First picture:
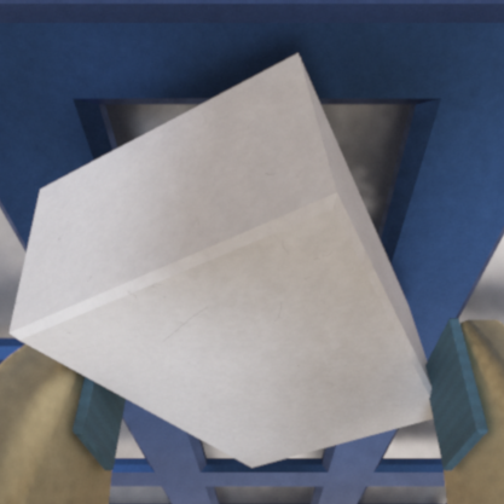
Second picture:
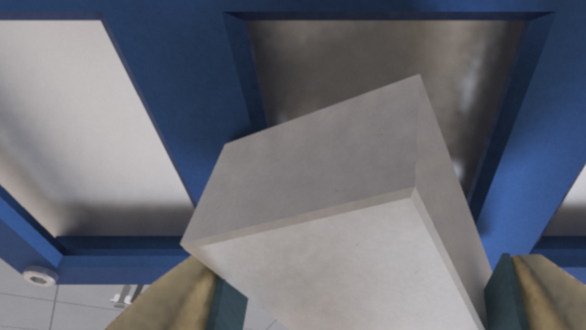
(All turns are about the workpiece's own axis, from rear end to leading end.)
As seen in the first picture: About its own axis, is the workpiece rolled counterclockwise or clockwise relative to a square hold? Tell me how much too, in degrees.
26° counterclockwise
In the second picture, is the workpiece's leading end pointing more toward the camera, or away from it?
Away
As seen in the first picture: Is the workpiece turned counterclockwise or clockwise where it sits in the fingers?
Counterclockwise
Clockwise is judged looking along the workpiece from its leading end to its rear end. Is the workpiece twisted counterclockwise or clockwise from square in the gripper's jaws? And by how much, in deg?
26° clockwise
